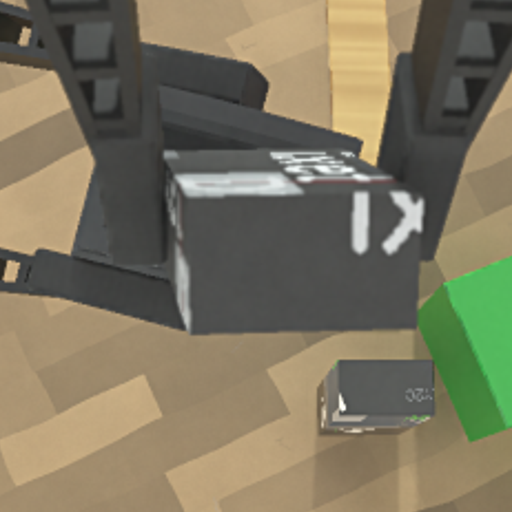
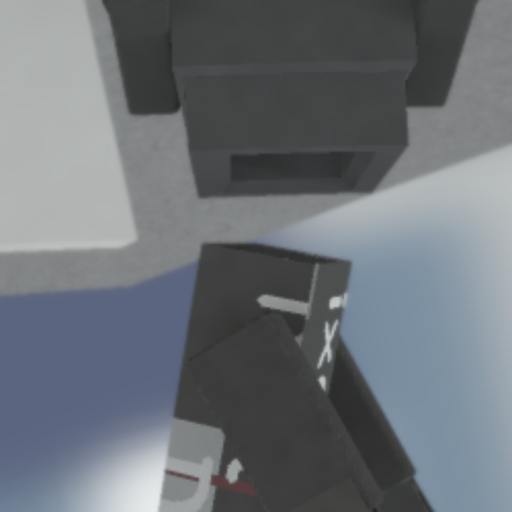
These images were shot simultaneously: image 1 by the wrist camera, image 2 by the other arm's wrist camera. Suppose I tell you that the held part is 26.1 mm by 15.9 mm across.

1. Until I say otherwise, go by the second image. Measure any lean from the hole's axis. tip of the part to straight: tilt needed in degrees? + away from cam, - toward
+9.0°

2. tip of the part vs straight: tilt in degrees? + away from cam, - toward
-9.0°

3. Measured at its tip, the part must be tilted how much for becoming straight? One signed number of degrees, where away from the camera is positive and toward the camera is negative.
+9.0°

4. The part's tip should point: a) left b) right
a

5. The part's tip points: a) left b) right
b

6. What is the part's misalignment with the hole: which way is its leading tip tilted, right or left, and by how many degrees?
Right, 12.1 degrees

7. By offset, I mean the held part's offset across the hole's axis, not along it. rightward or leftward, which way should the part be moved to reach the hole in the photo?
rightward

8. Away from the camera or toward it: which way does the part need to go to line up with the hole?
toward

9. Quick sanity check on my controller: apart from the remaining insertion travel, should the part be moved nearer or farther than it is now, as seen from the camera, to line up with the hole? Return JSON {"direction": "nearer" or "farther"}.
{"direction": "nearer"}
